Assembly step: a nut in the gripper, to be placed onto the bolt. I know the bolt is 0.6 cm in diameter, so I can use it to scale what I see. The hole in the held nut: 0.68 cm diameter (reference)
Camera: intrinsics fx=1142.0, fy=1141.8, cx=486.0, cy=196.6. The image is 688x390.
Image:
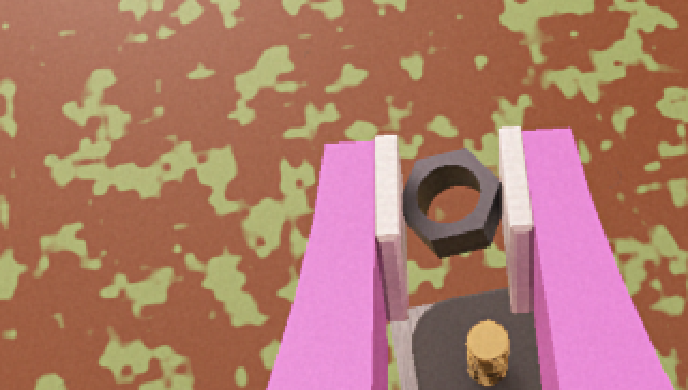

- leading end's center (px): [457, 214]
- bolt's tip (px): [487, 340]
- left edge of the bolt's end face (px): [467, 340]
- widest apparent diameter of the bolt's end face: 41 px
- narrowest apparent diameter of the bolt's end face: 39 px
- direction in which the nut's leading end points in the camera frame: [0.17, 0.44, 0.88]
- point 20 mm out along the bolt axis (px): [487, 285]
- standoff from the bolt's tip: 40 mm
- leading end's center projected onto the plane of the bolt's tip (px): [465, 340]
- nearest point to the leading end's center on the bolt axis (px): [487, 213]
